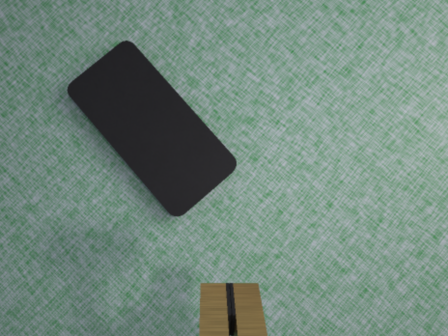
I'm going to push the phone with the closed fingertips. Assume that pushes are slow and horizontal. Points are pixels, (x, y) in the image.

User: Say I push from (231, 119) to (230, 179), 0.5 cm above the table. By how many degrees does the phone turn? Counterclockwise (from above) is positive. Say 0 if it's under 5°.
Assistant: -15
